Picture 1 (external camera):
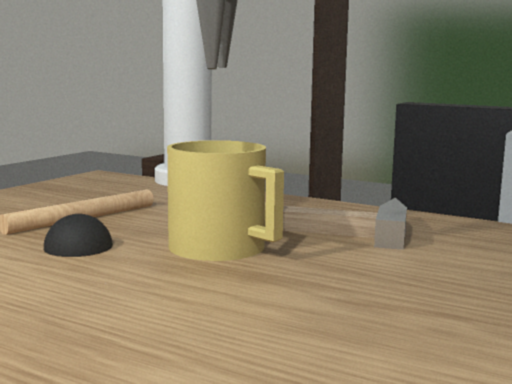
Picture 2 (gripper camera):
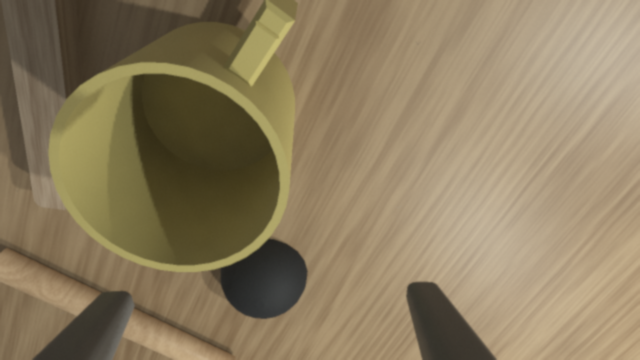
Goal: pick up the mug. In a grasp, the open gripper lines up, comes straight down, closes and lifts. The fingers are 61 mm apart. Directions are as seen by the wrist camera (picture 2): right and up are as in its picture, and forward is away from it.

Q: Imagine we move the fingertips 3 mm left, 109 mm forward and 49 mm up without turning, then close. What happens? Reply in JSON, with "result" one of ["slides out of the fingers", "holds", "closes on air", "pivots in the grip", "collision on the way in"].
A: {"result": "holds"}

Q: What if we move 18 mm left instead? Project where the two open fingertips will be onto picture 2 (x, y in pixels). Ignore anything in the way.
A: (50, 300) and (324, 292)

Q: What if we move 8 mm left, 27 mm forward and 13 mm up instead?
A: (146, 226) and (359, 220)

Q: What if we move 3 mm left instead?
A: (117, 300) and (390, 292)

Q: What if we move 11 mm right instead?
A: (183, 300) and (455, 292)

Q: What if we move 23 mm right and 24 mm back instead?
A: (207, 340) and (568, 328)
